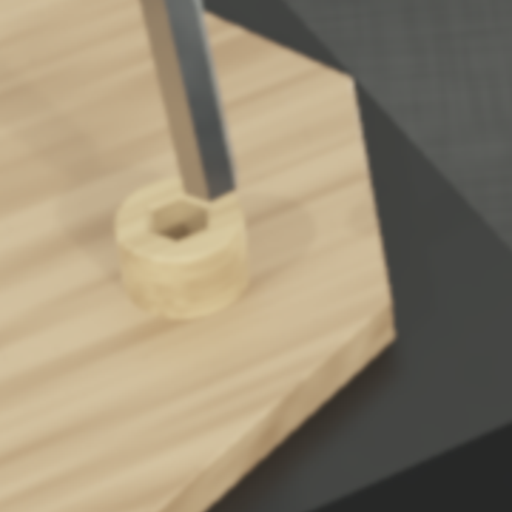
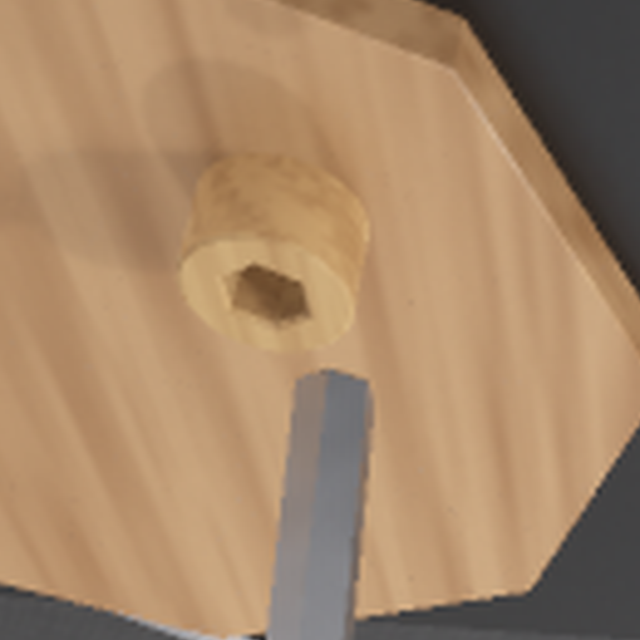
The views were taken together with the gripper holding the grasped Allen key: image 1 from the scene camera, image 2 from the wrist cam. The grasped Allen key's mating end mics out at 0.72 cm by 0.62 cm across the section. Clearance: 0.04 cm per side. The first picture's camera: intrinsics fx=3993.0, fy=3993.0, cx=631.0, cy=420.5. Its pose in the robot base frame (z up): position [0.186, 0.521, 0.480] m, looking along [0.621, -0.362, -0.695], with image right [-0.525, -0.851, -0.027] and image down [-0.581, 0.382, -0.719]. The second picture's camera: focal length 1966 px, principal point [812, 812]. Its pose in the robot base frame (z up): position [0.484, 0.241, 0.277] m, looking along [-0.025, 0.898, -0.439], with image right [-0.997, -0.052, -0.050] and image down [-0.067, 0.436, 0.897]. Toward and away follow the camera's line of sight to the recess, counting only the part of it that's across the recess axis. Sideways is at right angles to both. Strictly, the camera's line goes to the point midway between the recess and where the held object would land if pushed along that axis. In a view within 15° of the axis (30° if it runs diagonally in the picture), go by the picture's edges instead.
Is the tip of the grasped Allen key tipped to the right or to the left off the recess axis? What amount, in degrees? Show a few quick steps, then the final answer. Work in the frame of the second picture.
Tip at [336, 387]
20 mm back along its center line: [314, 593]
If it were straight, that would be at [298, 581]
The difference has a component of 18.7 px to the right
At about 12.49 px/mm, that's 18.7 / 12.49 = 1.5 mm
Its back end leans asin(1.5 / 20) = 4° that way, so its tip points to the left
Final answer: 4° left

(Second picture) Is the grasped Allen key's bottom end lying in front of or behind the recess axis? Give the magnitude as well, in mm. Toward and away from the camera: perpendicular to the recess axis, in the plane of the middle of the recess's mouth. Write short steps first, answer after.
The second picture: tip at [336, 387], recess at [264, 298]
The first picture: tip at [211, 184], recess at [178, 216]
Let g be the gap along the axis, d the offset away from the second picture's camera, and s the offset to the right in the second picture
s ≈ 7.4 mm
In the second picture it looks 5.7 mm out along the axis: 0.79 g + 0.62 d - 0.02 s = 5.7
In the first picture it looks 4.4 mm across the axis (right is positive): -1.0 d + 0.08 s = 4.4
Solving: g = 10.4 mm, d = -3.8 mm
Final answer: 3.8 mm in front

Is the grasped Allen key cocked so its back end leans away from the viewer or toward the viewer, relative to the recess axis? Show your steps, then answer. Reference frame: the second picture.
Tip at [336, 387]
20 mm back along its center line: [314, 593]
If it were straight, that would be at [298, 581]
The difference has a component of 8.8 px away from the viewer
At about 6.14 px/mm, that's 8.8 / 6.14 = 1.4 mm
Its back end leans asin(1.4 / 20) = 4° that way, so its tip points toward the viewer
Final answer: away

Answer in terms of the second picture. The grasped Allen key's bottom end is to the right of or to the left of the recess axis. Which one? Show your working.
Tip at [336, 387], recess at [264, 298]
Gap along the axis ≈ 10.4 mm
Pushed straight in, it lands at [354, 293]
Its miss has a component of 86.7 px to the right
Scale that way ≈ 11.67 px/mm
Offset = 86.7 / 11.67 = 7.4 mm
Final answer: right

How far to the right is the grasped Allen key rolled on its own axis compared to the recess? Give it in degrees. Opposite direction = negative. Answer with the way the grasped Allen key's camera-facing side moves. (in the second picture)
0
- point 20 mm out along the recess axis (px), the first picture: [160, 89]
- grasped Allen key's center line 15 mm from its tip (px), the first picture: [191, 94]
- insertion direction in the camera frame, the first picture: [0.03, 0.72, 0.69]
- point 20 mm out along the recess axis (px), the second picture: [224, 481]
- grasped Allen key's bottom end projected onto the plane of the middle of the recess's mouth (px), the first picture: [220, 249]

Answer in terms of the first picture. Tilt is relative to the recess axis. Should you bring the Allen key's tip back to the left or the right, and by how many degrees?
The left, 4°

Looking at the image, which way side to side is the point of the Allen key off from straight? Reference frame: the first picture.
Right

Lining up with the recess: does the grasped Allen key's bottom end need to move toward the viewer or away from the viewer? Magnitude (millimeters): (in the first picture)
7.1 mm away

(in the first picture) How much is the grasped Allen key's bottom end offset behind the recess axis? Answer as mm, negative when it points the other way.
-7.1
